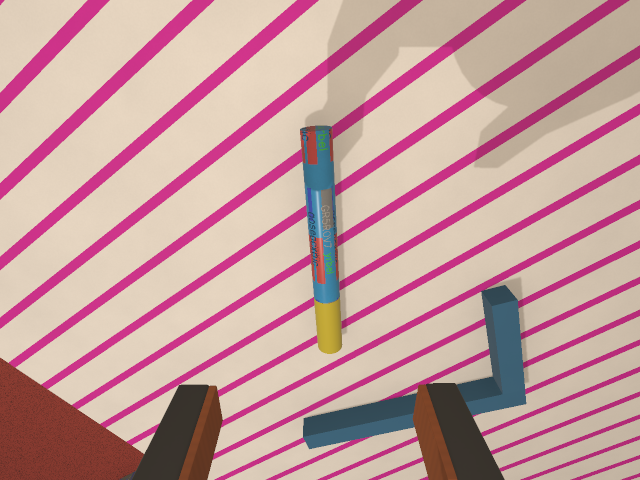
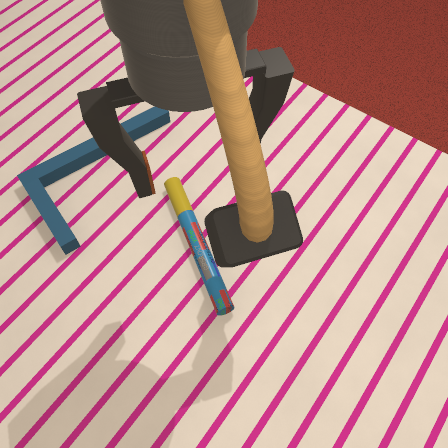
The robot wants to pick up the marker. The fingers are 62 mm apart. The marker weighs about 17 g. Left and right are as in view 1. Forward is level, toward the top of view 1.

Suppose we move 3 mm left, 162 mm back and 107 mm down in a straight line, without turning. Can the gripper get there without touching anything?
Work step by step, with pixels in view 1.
Path of the gripper's tip: (317, 402) to (314, 429)
Height above the table: 112 mm to 5 mm
After 175 mm, a finger hits the L-shaped plastic part at (357, 424).
Answer: No
